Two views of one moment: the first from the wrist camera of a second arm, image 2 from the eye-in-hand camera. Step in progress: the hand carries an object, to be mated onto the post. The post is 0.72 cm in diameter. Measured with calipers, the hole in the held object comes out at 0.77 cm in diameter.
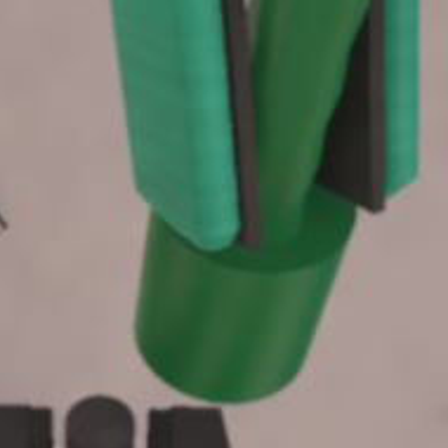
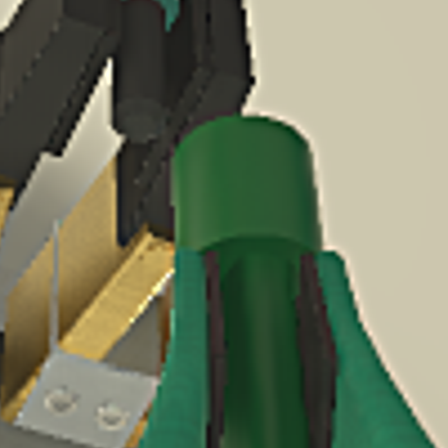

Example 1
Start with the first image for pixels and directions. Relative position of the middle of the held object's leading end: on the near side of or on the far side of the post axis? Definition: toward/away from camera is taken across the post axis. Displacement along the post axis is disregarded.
Far side
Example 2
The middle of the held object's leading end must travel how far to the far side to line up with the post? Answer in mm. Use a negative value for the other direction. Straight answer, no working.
-5.8
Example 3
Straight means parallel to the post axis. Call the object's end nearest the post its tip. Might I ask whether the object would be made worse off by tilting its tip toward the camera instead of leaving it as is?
No
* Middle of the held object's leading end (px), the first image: (220, 333)
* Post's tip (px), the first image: (100, 413)
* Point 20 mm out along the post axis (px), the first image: (101, 268)
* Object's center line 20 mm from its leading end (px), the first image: (257, 185)
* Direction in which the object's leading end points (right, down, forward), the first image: [-0.04, 0.56, 0.83]
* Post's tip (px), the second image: (138, 126)
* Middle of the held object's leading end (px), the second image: (242, 162)
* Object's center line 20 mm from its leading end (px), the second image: (253, 291)
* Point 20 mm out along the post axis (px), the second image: (137, 237)
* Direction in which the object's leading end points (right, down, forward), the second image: [-0.02, -0.73, 0.68]
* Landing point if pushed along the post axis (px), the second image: (240, 127)
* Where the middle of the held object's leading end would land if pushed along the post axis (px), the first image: (214, 377)
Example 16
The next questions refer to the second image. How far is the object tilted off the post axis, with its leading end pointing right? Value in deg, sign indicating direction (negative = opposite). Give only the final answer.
-1
